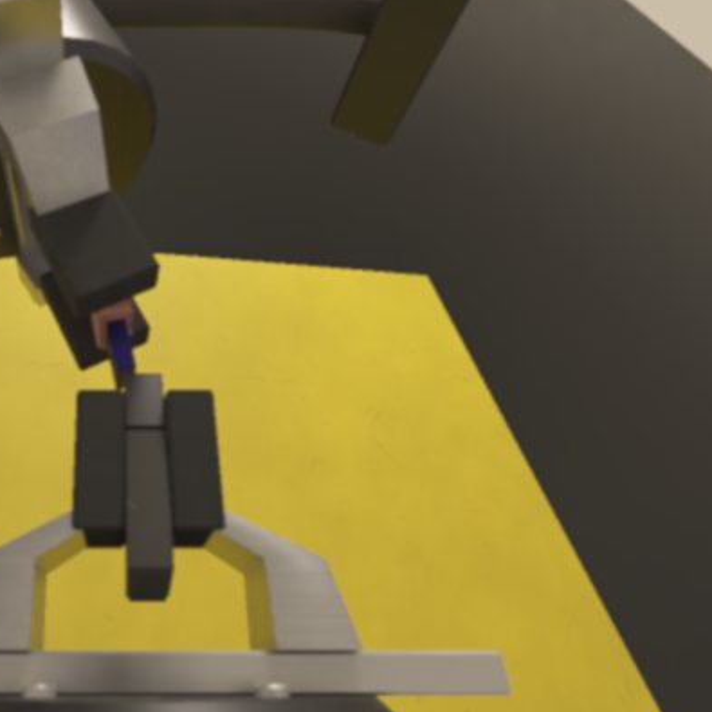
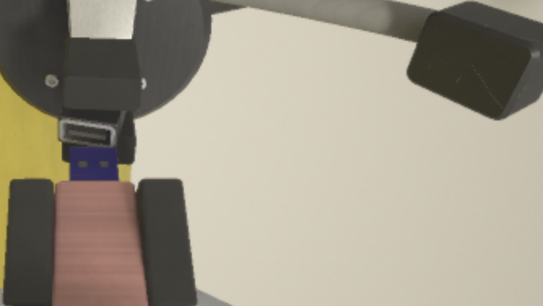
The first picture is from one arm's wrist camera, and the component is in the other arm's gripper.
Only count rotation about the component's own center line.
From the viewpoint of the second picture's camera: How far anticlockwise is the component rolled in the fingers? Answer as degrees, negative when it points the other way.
0
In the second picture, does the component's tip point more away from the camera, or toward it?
away
